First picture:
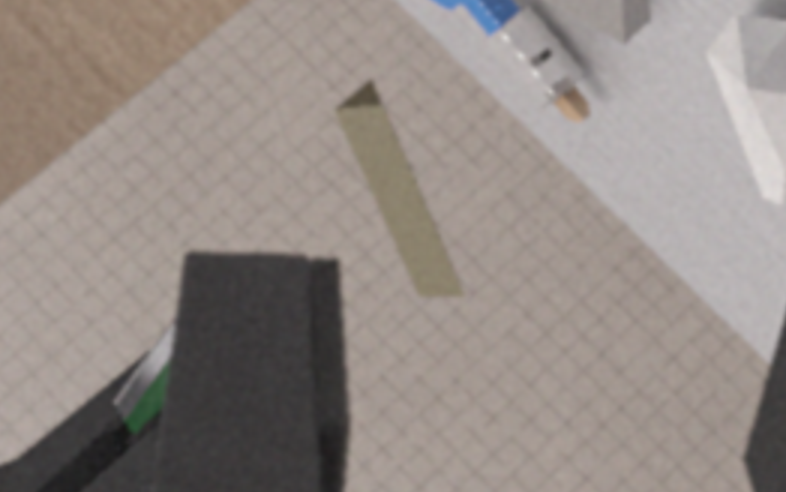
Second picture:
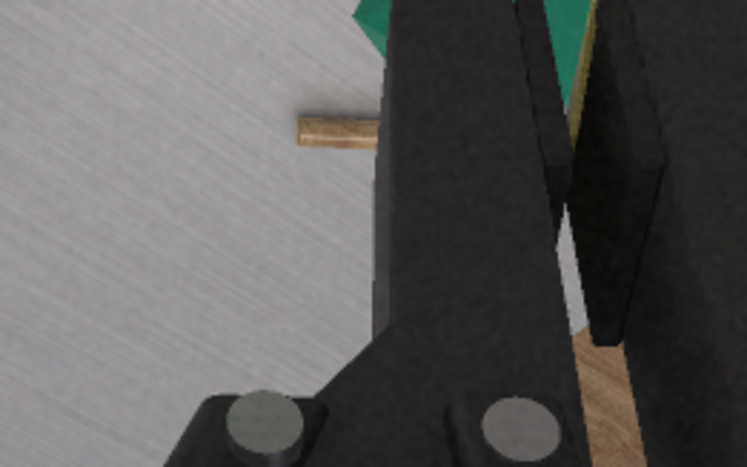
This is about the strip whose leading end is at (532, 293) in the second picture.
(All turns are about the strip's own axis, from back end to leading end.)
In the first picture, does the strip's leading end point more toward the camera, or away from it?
toward

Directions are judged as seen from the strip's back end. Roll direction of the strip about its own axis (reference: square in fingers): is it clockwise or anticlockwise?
clockwise

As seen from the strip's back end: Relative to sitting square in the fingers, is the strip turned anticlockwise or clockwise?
clockwise

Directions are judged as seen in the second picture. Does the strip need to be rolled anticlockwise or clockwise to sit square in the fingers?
anticlockwise

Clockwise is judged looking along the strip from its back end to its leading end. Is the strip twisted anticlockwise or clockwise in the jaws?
clockwise
